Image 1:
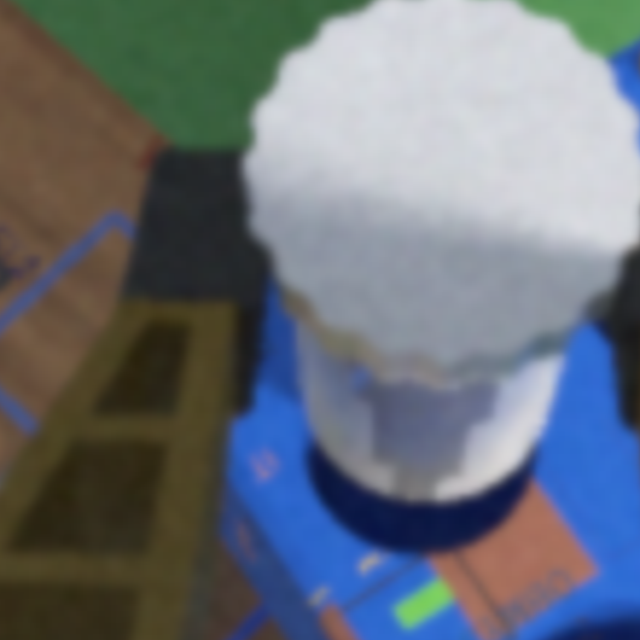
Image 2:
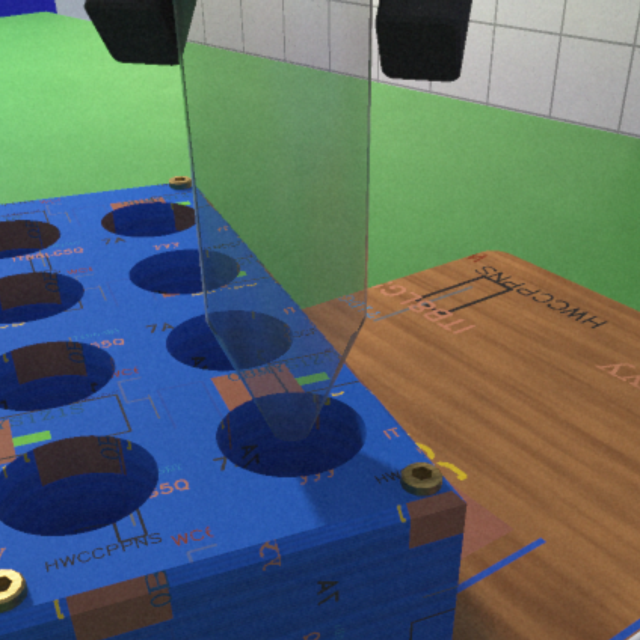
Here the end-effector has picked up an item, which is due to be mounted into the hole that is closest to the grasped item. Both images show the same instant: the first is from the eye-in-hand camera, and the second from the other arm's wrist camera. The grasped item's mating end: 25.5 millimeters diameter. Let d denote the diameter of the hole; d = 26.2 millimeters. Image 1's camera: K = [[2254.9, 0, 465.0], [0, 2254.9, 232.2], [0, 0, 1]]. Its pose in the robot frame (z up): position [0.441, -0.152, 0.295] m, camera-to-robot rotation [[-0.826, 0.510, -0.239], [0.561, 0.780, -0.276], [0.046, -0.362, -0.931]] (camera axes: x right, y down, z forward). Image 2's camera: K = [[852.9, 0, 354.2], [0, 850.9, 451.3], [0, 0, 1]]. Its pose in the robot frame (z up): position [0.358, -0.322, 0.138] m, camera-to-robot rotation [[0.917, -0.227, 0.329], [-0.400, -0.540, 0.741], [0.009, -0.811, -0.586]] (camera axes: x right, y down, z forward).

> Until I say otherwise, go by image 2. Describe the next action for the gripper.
It's lined up and straight, so guide it straight in.
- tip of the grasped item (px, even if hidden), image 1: x=420, y=440
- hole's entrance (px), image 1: x=420, y=440
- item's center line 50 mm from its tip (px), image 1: x=435, y=286
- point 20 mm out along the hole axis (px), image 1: x=425, y=386
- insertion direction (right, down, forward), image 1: [-0.05, 0.36, 0.93]
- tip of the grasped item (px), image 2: x=291, y=430
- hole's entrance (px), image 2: x=291, y=431
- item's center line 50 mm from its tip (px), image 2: x=279, y=137
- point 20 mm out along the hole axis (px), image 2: x=287, y=329
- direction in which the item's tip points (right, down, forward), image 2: [-0.01, 0.81, 0.59]
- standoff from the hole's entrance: 0.2 mm
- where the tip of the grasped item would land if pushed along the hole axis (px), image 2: x=291, y=431
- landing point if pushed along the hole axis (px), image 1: x=420, y=440
